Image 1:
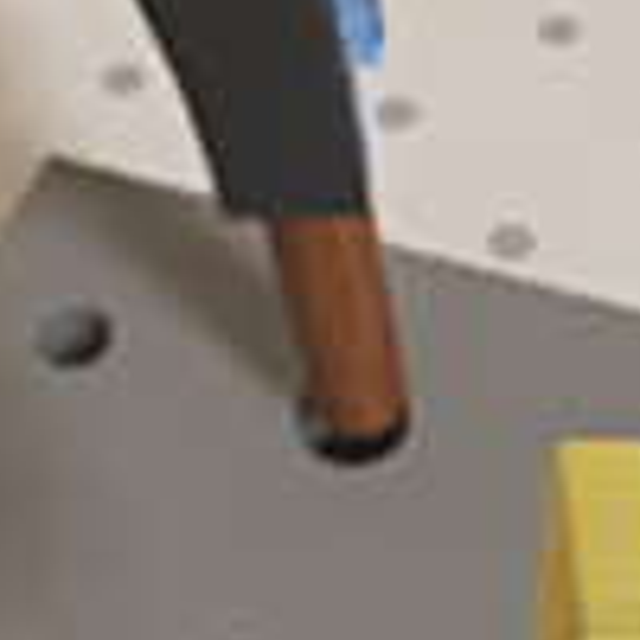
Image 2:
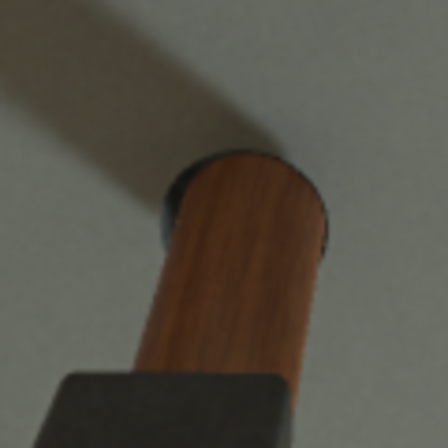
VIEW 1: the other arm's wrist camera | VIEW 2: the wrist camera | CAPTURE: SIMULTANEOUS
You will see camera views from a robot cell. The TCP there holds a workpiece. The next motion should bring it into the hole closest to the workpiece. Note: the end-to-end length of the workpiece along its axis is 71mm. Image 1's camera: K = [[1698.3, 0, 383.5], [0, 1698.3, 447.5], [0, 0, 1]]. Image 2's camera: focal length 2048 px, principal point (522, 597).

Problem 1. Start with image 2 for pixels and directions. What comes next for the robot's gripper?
Swing the workpiece's back end 4 degrees right, pivoting on its tip. Shift the workpiece 2.3 mm away from the camera. Then push it straight in.
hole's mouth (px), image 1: (352, 417)
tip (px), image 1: (360, 395)
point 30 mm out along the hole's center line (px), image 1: (340, 300)
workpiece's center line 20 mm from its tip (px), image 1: (341, 317)
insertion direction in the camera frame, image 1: [0.04, 0.54, 0.84]
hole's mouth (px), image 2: (244, 228)
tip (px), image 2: (252, 221)
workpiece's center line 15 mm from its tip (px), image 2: (237, 287)
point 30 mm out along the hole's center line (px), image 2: (235, 365)
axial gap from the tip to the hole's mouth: 3.1 mm
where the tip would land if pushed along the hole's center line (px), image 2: (253, 209)
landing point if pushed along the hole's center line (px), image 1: (361, 406)
